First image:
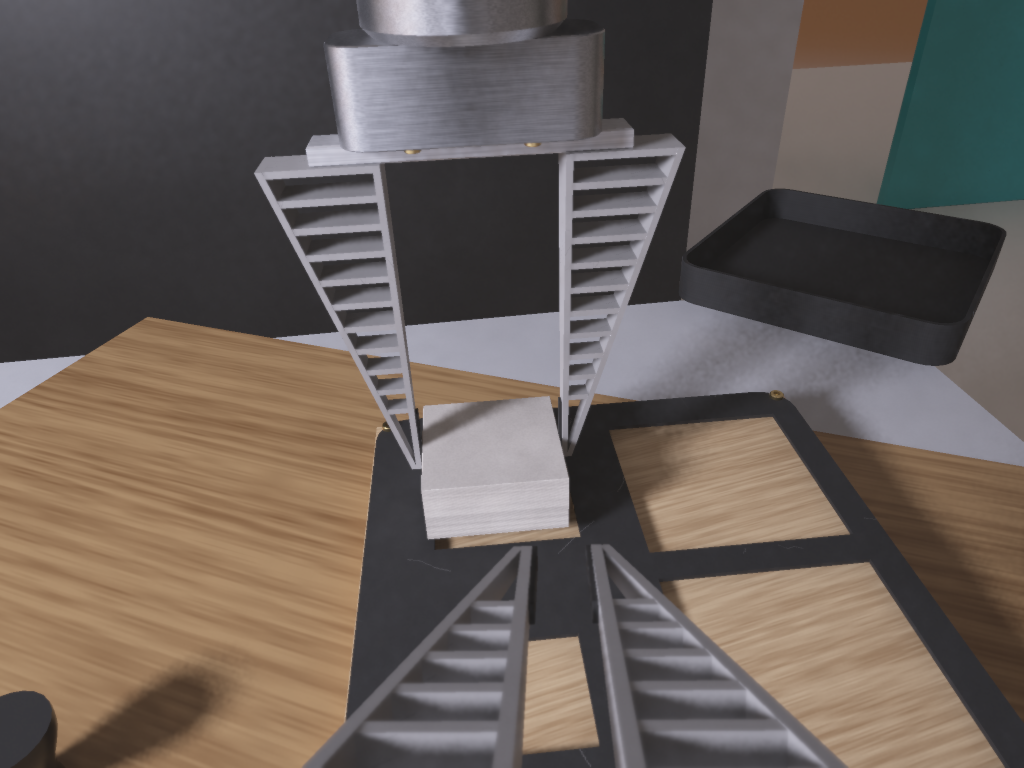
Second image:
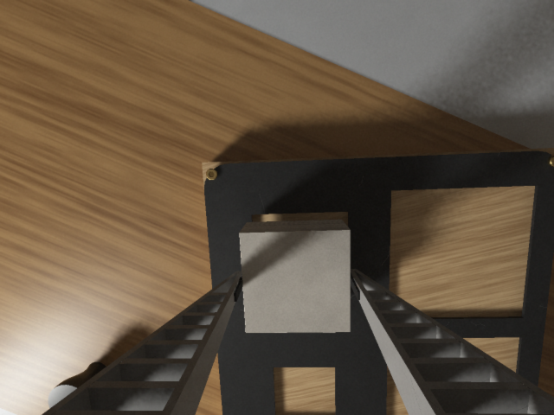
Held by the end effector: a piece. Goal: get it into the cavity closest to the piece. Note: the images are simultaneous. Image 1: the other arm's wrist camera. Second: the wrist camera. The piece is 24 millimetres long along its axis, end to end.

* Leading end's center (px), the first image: (493, 486)
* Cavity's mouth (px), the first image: (502, 493)
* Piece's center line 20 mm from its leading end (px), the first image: (491, 447)
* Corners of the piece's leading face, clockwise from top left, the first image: (428, 451), (549, 441), (568, 527), (427, 539)
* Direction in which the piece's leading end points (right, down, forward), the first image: [0.03, 0.83, 0.55]
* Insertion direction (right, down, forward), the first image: [0.03, 0.83, 0.55]
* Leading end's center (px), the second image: (295, 265)
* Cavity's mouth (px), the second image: (300, 259)
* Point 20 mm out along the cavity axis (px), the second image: (302, 272)
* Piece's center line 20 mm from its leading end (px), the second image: (295, 280)
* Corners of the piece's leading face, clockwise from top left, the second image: (246, 222), (341, 219), (341, 307), (251, 309)
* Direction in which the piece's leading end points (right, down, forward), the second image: [0.05, -0.16, 0.99]
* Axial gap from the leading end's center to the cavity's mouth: 6 mm
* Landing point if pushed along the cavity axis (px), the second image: (295, 262)
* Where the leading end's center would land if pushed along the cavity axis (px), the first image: (494, 497)
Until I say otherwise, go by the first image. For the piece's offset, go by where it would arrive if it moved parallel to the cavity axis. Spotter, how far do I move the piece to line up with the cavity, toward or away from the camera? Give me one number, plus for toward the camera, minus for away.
-2 mm
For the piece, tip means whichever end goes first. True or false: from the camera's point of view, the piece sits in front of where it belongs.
True
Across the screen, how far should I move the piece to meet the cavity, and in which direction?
3 mm to the right
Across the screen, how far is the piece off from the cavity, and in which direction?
3 mm to the left
